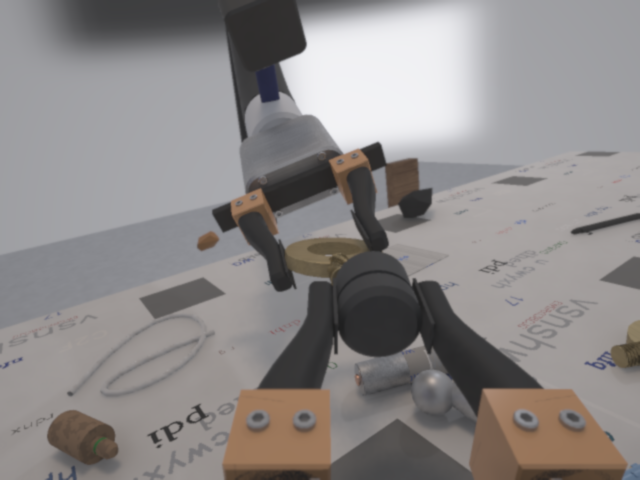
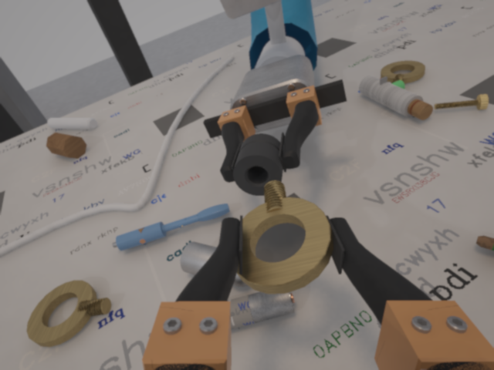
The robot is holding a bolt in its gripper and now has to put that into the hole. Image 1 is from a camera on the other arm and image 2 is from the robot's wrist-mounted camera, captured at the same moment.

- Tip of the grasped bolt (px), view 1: (344, 279)
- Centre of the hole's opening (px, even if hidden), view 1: (371, 284)
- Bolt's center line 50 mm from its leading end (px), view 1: (328, 243)
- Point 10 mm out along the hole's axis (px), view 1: (368, 270)
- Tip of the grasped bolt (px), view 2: (274, 187)
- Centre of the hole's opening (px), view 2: (257, 176)
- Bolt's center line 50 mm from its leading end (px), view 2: (283, 286)
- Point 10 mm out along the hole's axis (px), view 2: (254, 188)
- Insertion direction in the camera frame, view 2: [0.14, -0.58, 0.80]
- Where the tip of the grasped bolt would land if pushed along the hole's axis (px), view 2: (275, 177)
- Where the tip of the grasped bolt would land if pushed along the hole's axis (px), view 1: (345, 291)
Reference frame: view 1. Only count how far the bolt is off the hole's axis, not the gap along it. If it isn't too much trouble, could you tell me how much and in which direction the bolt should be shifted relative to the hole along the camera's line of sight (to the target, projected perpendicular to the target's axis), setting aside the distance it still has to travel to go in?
1 mm toward the camera
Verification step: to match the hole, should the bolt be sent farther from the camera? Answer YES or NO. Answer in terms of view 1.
NO
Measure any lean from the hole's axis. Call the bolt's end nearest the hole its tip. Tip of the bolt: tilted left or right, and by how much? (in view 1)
Right by 7°
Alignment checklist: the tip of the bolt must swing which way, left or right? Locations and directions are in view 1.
left
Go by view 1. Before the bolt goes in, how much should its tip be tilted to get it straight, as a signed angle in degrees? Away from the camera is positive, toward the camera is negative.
+8°
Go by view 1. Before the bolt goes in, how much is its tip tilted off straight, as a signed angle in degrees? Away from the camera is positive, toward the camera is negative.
-8°
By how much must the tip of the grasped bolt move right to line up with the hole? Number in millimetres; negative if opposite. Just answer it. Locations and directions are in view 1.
9
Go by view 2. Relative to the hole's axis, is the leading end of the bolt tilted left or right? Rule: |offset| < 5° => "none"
Left
